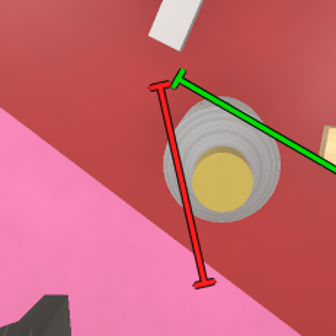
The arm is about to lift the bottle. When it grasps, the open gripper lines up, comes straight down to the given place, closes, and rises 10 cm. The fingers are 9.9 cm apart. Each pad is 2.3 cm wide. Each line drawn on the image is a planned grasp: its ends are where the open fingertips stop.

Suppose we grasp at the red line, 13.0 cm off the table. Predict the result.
A finger catches its edge, and pushes it aside.
